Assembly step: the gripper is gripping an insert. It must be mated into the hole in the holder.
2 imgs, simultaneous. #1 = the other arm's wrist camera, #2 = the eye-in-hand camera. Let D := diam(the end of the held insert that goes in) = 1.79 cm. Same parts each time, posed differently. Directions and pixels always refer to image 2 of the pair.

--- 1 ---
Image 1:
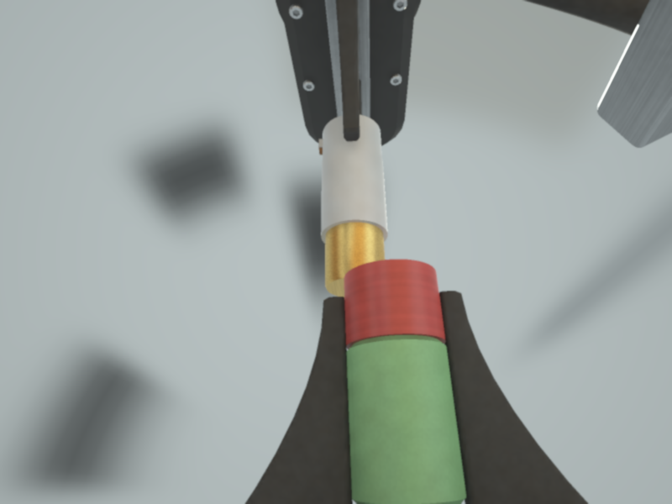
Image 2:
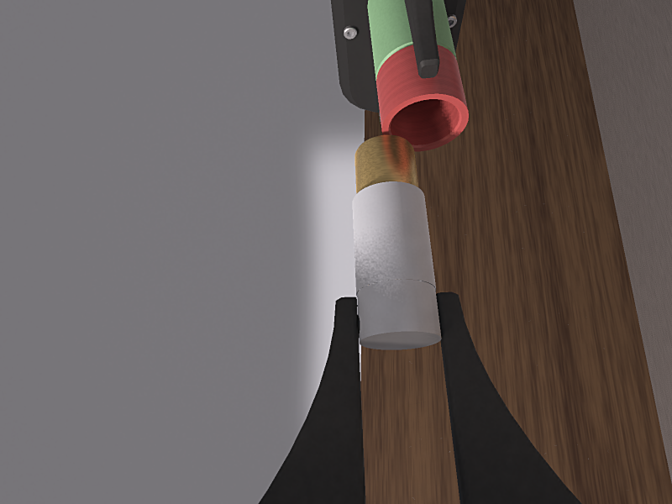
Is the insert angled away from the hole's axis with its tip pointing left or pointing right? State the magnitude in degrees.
right, 1.4 degrees
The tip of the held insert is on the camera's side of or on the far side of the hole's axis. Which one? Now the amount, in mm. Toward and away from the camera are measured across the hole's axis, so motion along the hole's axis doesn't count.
far side, 7.5 mm
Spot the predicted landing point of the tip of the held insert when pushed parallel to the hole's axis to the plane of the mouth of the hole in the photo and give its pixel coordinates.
(383, 149)
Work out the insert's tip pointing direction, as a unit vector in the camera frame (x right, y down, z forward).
[-0.02, -0.91, 0.42]
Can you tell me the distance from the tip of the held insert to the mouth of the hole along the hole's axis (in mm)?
1.5 mm

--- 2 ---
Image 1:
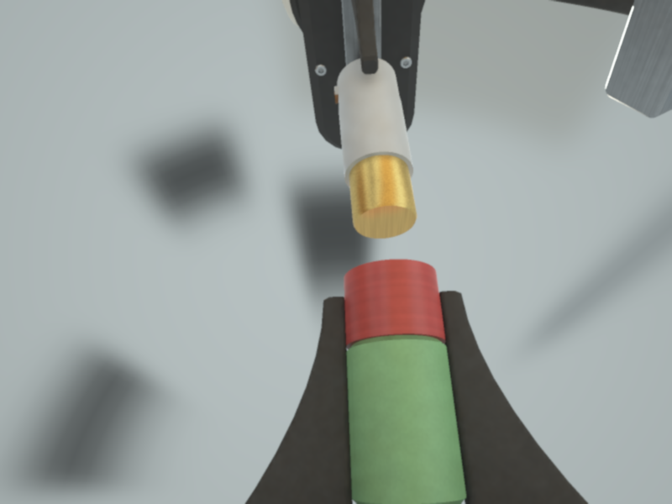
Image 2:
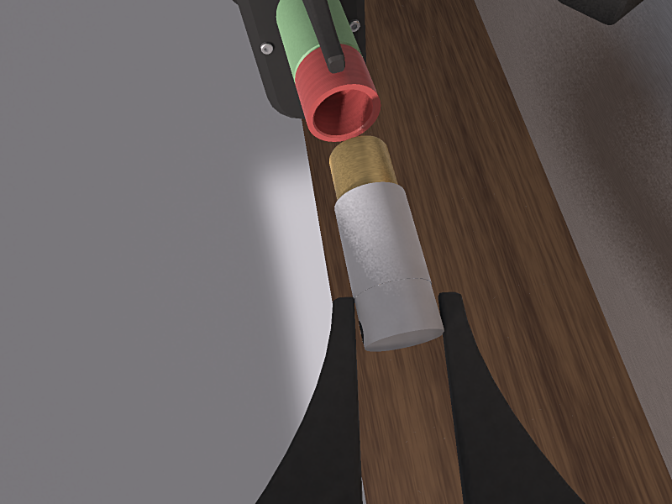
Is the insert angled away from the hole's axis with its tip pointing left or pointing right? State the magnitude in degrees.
right, 4.4 degrees
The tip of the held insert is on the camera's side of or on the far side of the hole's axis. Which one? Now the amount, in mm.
camera's side, 0.1 mm
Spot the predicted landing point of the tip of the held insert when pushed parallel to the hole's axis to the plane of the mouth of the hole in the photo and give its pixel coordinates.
(344, 114)
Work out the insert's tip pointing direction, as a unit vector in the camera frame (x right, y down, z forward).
[-0.18, -0.90, 0.40]
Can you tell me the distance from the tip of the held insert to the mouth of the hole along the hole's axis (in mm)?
16.2 mm

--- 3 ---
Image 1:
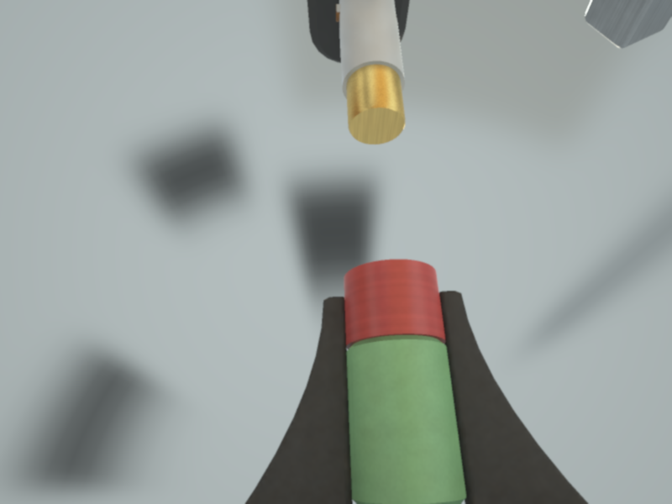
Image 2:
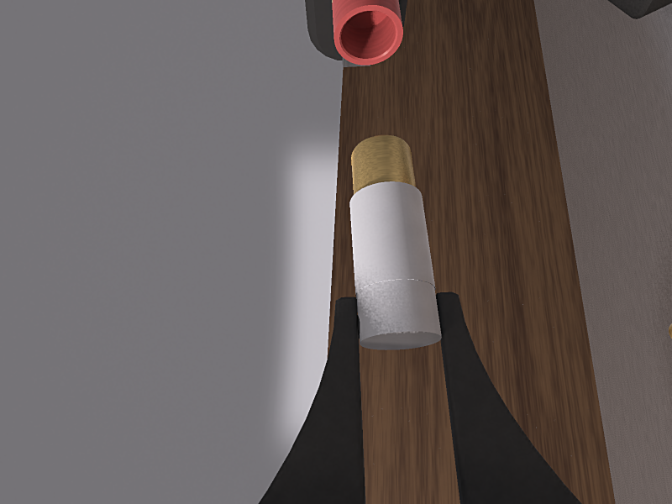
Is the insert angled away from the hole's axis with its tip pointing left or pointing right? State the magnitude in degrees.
0.0 degrees
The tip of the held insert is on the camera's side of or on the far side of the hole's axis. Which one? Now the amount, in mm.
0.0 mm
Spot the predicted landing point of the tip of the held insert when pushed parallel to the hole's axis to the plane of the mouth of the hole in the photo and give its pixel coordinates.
(368, 37)
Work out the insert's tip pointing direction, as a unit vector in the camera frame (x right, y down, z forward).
[-0.04, -0.91, 0.42]
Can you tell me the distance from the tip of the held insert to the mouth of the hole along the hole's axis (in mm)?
50.1 mm

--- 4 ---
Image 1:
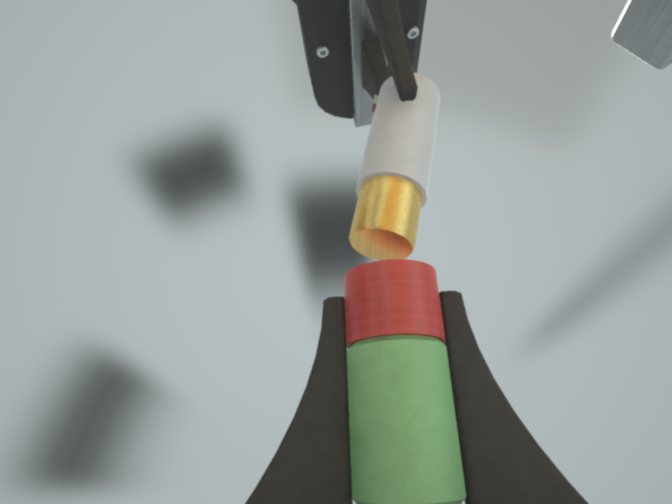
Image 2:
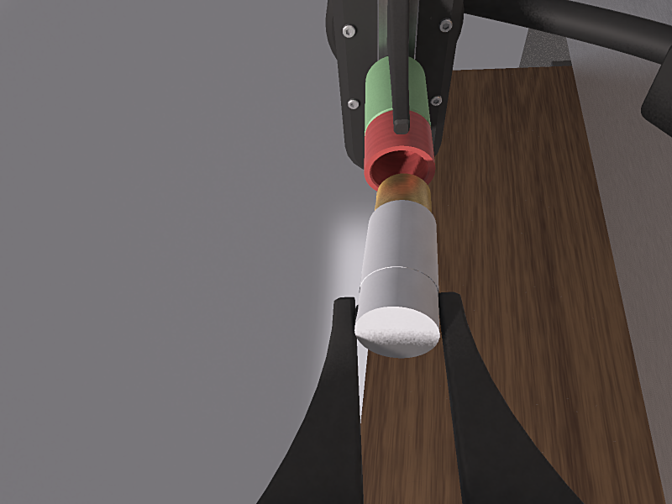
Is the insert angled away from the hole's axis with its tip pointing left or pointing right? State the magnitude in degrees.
right, 3.5 degrees
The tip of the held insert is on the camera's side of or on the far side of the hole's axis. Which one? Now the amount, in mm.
far side, 1.7 mm
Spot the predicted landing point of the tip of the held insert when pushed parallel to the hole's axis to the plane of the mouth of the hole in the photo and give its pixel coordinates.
(402, 175)
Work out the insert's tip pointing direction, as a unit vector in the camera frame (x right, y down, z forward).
[0.14, -0.68, 0.72]
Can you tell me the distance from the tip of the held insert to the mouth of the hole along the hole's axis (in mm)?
8.8 mm

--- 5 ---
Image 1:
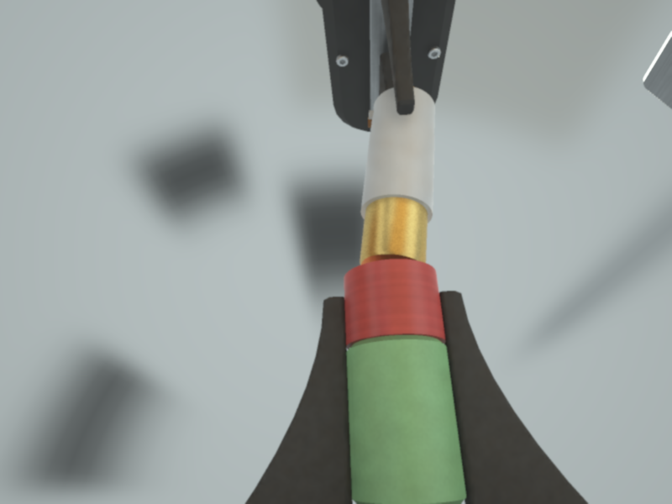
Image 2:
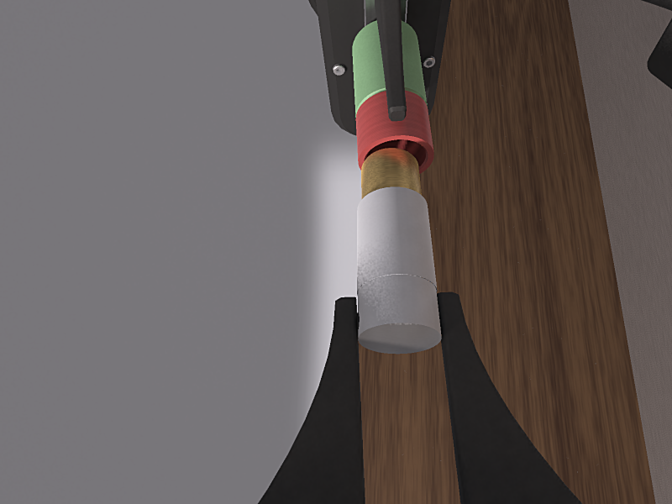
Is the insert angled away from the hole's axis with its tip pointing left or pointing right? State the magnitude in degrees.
right, 1.3 degrees
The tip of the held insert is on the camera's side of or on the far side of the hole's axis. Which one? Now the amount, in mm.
camera's side, 1.3 mm
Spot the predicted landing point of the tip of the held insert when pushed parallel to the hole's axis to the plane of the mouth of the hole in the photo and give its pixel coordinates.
(388, 158)
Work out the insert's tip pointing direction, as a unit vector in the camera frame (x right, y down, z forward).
[0.03, -0.84, 0.54]
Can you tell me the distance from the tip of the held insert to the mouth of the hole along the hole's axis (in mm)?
3.5 mm

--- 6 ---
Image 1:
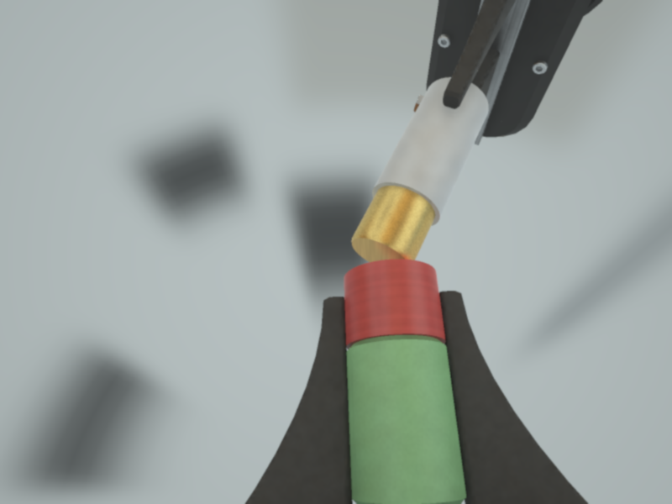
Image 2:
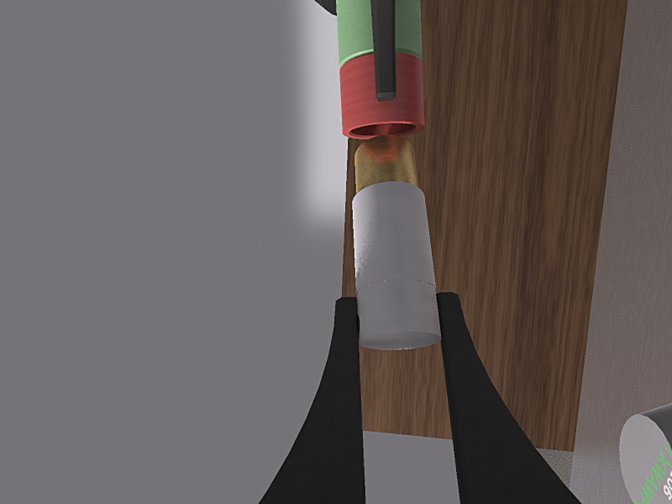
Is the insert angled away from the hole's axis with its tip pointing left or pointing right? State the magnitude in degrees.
left, 1.9 degrees
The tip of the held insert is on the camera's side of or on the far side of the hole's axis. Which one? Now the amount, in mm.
far side, 2.1 mm
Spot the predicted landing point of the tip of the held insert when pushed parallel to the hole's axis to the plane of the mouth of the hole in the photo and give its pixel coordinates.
(383, 132)
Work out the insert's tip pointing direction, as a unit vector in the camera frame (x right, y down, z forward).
[-0.02, -0.91, 0.42]
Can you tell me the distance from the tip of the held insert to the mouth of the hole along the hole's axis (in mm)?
6.2 mm
